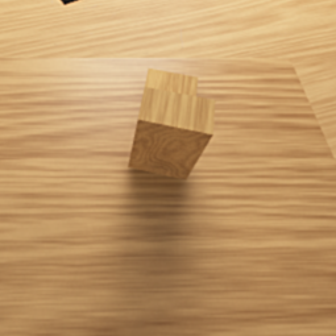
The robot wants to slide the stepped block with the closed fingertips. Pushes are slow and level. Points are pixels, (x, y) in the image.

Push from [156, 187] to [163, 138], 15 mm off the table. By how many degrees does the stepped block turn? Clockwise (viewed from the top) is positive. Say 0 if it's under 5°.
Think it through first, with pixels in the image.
In the image, it goes mostly up.
The center of mass is at [167, 128]. Projected to the push's height, it's at [164, 136].
The push's line passes through the center of mass.
Pushing up, through the center of mass, slides it with almost no turn.
Answer: 0
